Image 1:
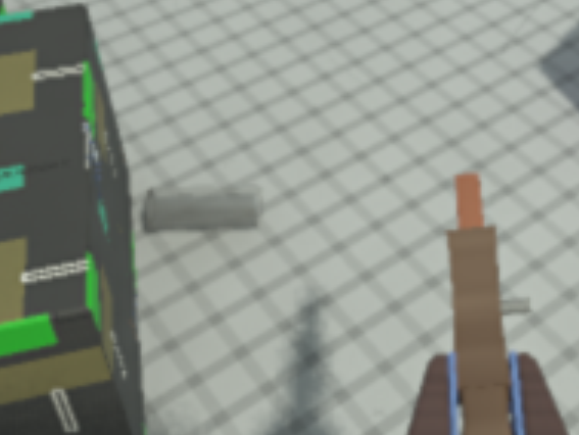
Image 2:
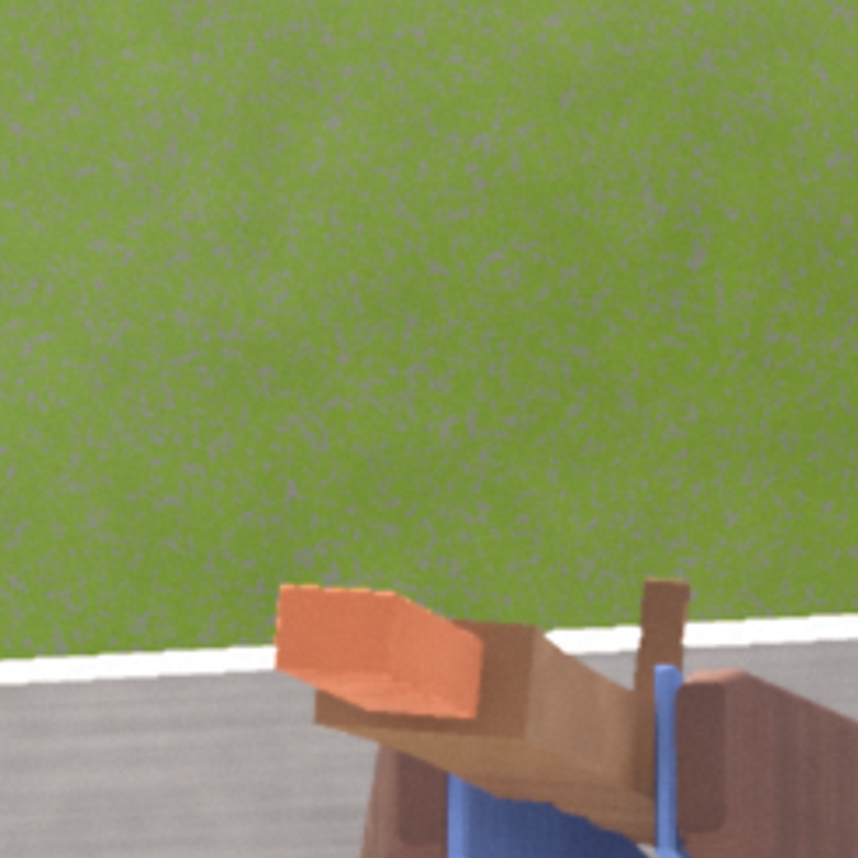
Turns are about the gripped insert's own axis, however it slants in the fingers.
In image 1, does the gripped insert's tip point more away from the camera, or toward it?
Away
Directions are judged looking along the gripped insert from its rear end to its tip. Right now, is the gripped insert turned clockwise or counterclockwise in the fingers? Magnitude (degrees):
7° counterclockwise
